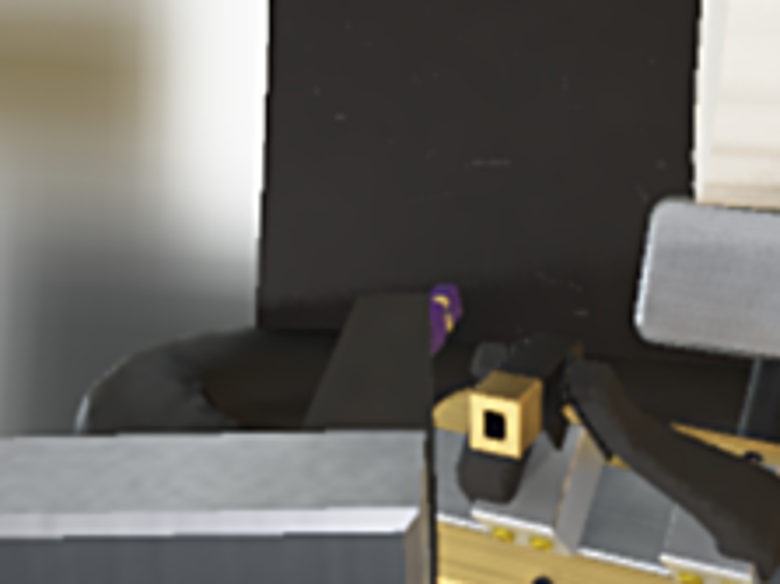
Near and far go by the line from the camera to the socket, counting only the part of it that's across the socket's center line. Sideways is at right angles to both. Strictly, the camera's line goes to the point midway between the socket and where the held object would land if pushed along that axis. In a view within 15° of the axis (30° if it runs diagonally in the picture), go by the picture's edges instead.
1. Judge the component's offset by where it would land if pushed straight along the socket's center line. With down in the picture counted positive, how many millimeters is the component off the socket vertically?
-17.1 mm

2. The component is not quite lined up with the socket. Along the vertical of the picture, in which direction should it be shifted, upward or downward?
Downward

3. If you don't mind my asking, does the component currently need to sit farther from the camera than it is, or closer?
farther

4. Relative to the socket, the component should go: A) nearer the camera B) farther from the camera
B
